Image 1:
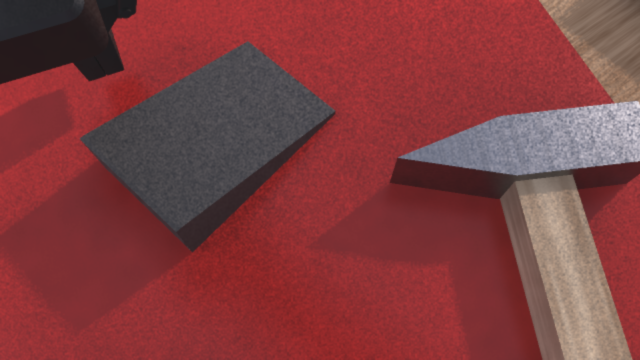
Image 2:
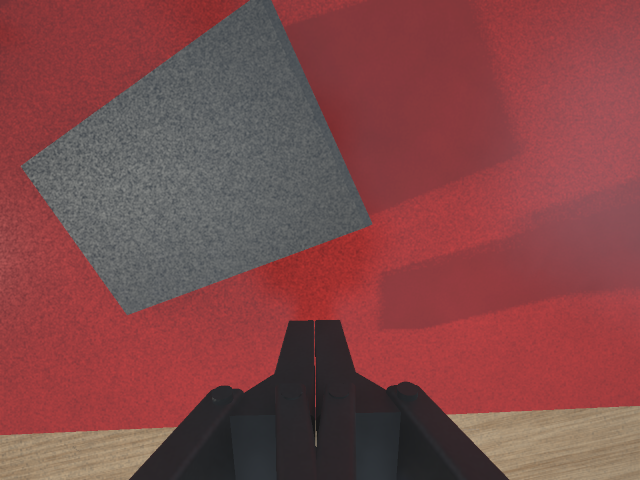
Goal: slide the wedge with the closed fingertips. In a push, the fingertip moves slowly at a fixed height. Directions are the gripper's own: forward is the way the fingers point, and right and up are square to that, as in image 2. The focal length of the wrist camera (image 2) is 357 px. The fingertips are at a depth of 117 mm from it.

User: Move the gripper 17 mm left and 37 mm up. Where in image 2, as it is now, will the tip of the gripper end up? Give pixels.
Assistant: [256, 244]

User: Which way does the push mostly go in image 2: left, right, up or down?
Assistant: up

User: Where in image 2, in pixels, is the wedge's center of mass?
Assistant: [222, 171]

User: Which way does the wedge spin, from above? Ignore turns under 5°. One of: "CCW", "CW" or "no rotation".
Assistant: no rotation

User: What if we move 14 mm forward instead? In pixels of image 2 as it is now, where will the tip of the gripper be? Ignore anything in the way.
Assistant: [314, 329]

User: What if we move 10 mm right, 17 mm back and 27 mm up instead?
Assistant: [352, 299]

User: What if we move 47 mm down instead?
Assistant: [316, 464]
